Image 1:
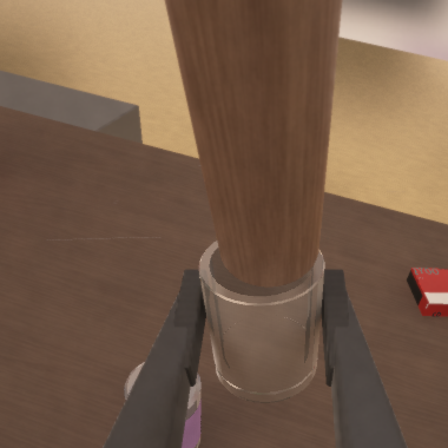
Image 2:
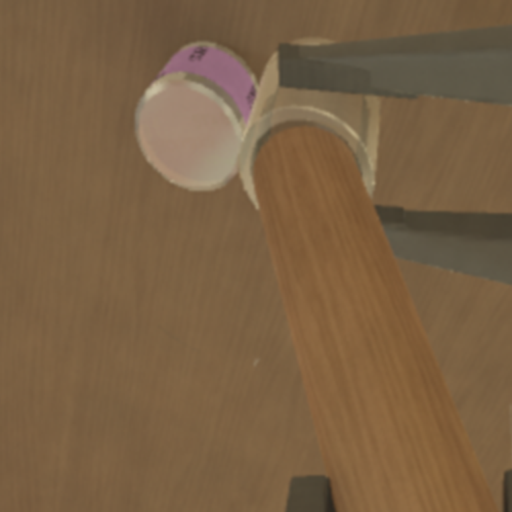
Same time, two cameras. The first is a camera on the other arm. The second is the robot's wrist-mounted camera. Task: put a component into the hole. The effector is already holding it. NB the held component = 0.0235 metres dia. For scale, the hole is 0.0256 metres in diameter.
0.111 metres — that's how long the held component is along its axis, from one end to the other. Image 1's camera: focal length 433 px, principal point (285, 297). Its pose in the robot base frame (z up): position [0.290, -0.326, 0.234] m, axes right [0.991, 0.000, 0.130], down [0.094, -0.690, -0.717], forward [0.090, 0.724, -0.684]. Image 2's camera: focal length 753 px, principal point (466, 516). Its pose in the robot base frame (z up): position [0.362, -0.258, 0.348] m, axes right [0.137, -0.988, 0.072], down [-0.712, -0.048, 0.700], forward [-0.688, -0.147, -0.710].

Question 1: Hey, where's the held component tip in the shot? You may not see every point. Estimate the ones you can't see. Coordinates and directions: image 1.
(269, 250)
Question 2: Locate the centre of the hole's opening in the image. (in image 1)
(261, 261)
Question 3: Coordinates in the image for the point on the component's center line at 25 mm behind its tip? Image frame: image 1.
(264, 169)
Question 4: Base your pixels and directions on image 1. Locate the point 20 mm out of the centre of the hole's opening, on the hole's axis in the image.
(258, 187)
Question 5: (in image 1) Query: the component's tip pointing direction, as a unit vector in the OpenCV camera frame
[0.01, 0.53, 0.85]
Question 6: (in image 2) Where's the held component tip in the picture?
(304, 174)
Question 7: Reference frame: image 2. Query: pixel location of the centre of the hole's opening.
(307, 176)
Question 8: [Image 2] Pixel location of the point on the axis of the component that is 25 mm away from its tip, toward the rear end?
(325, 237)
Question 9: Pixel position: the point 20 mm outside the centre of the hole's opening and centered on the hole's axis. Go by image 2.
(298, 223)
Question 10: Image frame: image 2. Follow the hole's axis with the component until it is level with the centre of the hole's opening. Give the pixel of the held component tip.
(305, 167)
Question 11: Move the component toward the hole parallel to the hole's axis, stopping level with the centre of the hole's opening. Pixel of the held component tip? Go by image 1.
(270, 260)
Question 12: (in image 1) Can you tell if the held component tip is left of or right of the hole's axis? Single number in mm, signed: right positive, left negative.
2
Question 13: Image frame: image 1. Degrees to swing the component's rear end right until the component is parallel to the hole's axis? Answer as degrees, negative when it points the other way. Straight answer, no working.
1
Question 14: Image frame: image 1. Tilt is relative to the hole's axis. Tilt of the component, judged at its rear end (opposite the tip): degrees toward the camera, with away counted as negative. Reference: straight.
15°
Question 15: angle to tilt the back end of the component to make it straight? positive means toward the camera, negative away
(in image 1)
-15°
